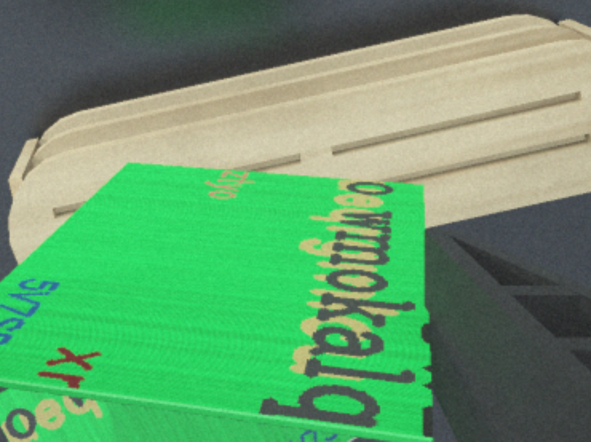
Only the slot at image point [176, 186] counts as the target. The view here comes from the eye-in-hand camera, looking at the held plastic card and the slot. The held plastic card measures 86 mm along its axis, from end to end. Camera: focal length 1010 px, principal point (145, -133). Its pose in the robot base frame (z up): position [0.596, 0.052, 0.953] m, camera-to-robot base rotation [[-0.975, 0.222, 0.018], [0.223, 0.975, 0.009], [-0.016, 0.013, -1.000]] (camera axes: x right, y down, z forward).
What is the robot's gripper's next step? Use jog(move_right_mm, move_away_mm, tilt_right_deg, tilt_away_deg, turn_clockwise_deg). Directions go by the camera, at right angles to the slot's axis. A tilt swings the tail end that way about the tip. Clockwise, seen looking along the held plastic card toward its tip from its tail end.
jog(-18.8, 11.0, 13, 5, -13)
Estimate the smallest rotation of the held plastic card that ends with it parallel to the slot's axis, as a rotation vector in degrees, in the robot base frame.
[-5, -13, 0]
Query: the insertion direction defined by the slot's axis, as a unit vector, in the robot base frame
[0.00, 0.00, -1.00]
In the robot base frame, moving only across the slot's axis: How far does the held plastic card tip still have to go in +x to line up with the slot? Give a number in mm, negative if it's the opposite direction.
19
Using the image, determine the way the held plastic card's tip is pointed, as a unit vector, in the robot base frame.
[-0.23, 0.09, -0.97]
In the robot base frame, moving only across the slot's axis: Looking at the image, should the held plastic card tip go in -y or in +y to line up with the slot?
+y
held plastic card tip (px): (270, 175)
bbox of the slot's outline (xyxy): [52, 153, 301, 218]
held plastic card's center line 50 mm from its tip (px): (220, 274)
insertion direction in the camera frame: [0.02, -0.01, 1.00]
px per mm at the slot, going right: 4.6
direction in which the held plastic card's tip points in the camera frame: [0.26, 0.03, 0.97]
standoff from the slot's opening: 36 mm
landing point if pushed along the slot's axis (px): (252, 122)
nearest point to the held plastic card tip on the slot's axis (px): (179, 251)
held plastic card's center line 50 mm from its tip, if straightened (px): (311, 294)
